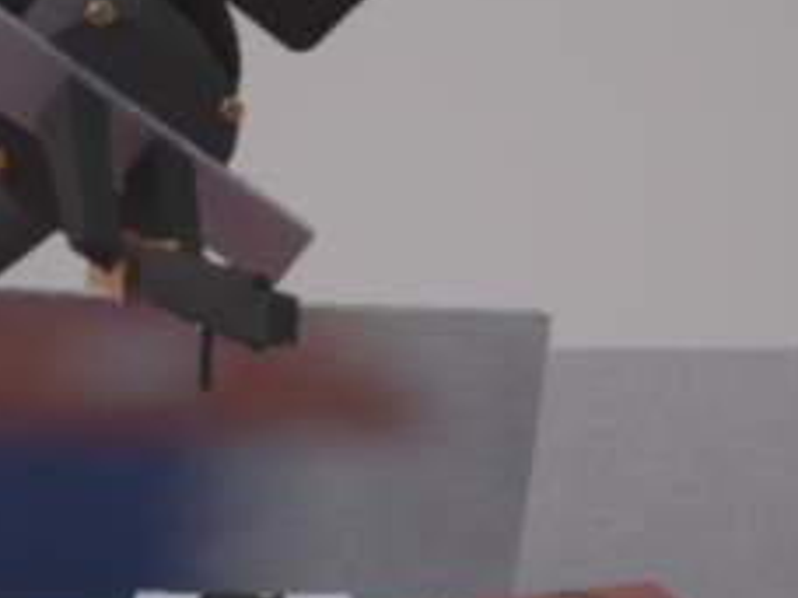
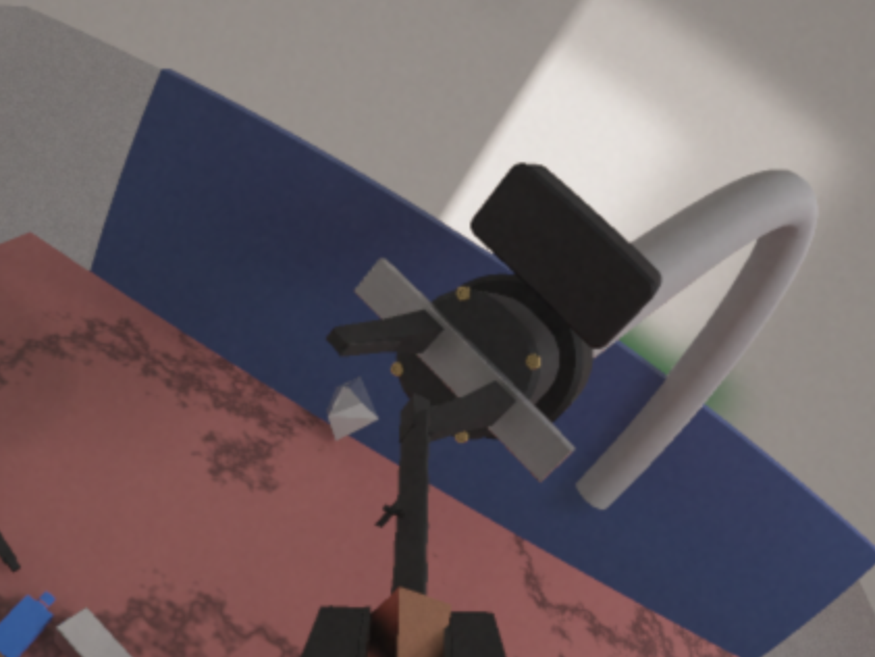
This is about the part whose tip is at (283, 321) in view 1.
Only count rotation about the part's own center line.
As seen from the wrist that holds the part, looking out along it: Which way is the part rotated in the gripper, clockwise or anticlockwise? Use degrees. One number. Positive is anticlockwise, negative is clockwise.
-29
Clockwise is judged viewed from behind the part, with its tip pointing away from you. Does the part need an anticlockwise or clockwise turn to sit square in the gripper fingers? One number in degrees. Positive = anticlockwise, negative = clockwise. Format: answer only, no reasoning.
29
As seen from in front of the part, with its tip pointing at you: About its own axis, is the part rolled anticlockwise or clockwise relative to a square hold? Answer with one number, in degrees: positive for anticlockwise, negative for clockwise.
29
